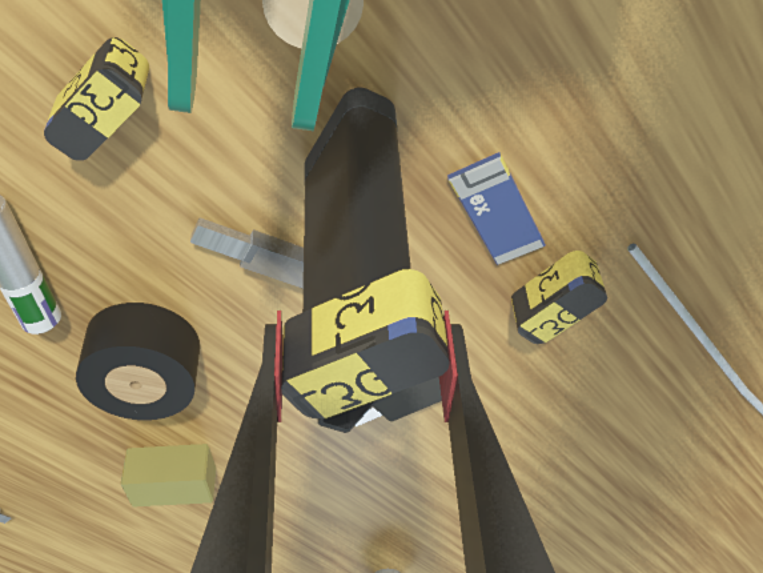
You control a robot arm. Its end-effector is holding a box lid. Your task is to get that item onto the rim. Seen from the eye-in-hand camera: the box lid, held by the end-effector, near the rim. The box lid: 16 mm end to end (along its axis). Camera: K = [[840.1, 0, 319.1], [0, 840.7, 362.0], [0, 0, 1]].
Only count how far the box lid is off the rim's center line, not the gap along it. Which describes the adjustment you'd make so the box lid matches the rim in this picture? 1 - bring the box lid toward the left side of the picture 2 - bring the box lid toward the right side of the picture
1

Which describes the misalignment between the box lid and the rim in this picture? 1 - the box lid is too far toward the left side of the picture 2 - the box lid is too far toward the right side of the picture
2

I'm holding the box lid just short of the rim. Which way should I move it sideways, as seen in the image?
Left.

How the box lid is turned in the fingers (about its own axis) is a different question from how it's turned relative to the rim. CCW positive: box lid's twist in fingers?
+31°

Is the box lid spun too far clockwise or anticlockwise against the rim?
clockwise

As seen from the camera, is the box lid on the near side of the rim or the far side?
near

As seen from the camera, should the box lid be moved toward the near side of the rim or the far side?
far

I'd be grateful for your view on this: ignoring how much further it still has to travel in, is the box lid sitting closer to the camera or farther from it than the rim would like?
closer
